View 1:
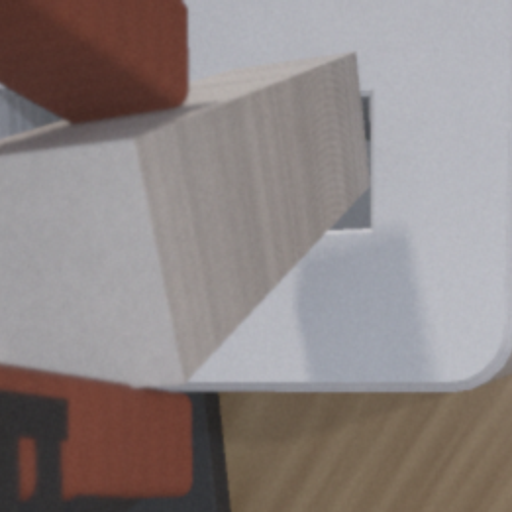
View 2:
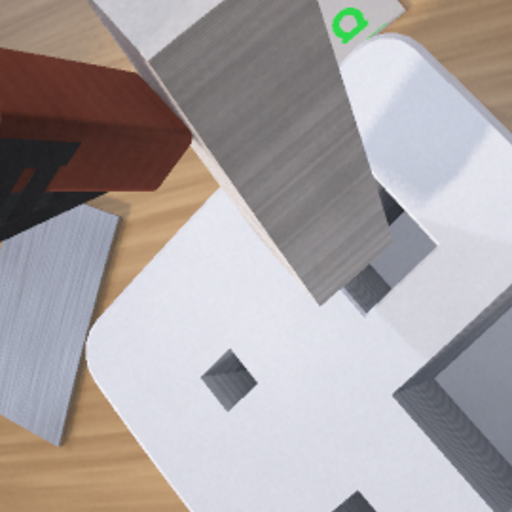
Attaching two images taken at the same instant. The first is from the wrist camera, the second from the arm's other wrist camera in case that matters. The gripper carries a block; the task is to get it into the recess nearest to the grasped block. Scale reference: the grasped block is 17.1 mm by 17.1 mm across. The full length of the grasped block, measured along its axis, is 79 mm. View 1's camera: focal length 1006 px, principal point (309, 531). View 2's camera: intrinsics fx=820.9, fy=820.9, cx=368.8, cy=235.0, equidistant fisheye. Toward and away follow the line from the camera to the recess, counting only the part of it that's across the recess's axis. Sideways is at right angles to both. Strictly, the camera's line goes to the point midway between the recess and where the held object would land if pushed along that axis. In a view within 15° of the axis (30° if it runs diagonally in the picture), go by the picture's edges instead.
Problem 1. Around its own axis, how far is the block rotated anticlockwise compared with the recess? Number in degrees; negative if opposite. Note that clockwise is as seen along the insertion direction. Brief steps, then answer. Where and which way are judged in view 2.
Across its tip, its midline runs from (289, 272) to (362, 210)
Matched to the recess, that would run from (288, 271) to (363, 211)
So it's rolled about 2° anticlockwise
So: +2
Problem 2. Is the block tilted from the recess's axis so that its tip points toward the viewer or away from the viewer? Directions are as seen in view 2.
Away
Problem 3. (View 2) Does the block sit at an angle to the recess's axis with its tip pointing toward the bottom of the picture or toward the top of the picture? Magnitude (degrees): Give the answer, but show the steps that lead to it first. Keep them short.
Tip at (326, 241)
50 mm back along its center line: (252, 102)
If it were straight, that would be at (183, 209)
The difference has a component of 120.3 px toward the top of the picture
At about 8.21 px/mm, that's 120.3 / 8.21 = 14.7 mm
Its tail end leans asin(14.7 / 50) = 17° that way, so its tip points toward the bottom of the picture
So: Down, 17°
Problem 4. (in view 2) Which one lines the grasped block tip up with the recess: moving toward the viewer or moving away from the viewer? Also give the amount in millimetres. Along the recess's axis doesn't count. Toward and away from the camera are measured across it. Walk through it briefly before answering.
View 2: tip at (326, 241), recess at (368, 243)
View 1: tip at (303, 127), recess at (309, 166)
Let g be the gap along the axis, d the offset away from view 2's camera, and s the offset downward in view 2
s ≈ 1.3 mm
In view 2 it looks 7.4 mm out along the axis: 0.31 g + 0.95 d - 0.01 s = 7.4
In view 1 it looks 2.7 mm out along the axis: 0.35 g - 0.49 d + 0.8 s = 2.7
Solving: g = 10.8 mm, d = 4.3 mm
So: Toward, 4.3 mm
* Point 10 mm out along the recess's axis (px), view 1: (286, 156)
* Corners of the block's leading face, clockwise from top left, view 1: (234, 68), (356, 51), (370, 185), (254, 197)
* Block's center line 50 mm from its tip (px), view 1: (183, 198)
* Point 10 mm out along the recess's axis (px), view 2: (351, 239)
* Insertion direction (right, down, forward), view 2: [0.30, 0.08, 0.95]
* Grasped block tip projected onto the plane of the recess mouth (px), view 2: (345, 245)
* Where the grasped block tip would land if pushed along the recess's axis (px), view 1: (327, 140)
